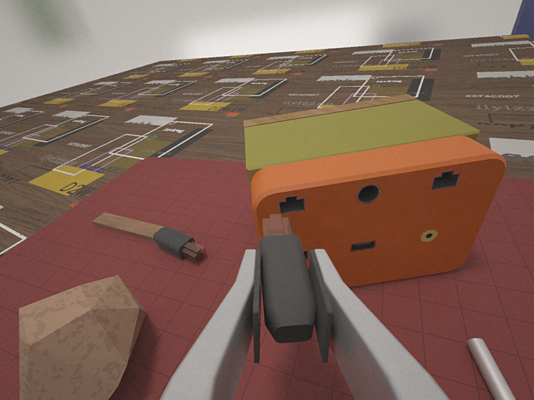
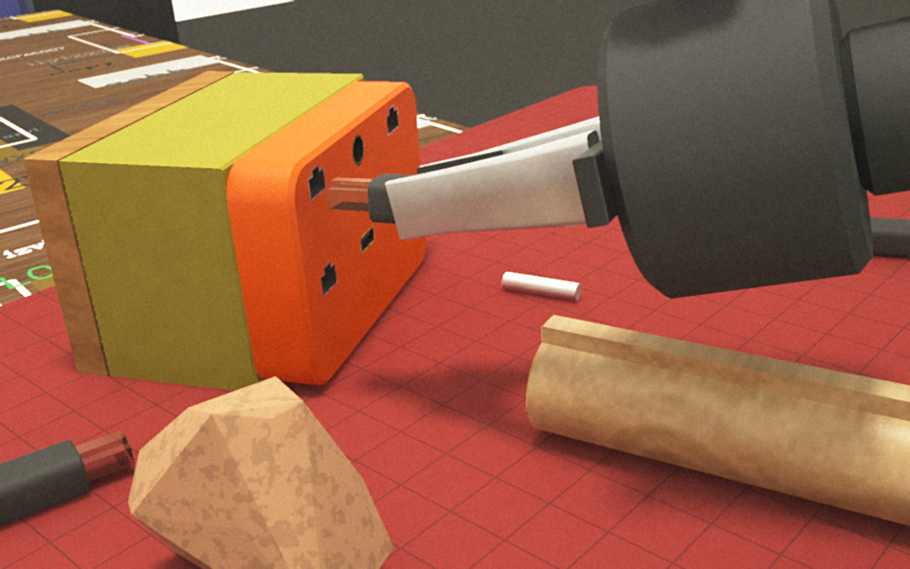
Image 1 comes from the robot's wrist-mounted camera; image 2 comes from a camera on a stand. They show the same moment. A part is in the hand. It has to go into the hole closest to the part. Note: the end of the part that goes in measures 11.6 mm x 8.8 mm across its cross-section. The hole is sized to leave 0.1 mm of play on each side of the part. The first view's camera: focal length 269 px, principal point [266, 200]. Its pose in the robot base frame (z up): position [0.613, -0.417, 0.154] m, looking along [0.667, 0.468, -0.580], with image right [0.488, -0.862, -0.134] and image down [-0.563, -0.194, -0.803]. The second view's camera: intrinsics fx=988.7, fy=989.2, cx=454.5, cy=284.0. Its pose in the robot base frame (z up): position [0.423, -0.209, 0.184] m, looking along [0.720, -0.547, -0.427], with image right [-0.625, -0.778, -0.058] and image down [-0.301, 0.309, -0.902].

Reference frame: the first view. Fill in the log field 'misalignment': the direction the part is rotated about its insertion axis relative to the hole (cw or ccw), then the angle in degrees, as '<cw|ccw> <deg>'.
cw 8
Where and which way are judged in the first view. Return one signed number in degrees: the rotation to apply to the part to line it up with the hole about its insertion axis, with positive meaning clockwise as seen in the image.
-8
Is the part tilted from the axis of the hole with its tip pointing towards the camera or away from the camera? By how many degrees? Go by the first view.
0 degrees
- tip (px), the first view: [275, 223]
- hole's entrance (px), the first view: [292, 206]
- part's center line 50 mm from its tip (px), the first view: [293, 329]
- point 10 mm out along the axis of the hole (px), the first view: [295, 219]
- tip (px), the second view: [334, 195]
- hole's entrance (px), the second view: [317, 184]
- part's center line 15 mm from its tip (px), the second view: [377, 197]
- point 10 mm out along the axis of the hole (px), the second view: [344, 185]
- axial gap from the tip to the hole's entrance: 10.5 mm
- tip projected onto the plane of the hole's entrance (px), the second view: [305, 193]
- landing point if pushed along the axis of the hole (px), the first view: [272, 209]
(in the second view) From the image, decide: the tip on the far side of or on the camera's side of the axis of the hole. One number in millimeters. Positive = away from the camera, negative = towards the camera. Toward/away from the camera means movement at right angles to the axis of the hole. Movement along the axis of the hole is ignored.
-8.8
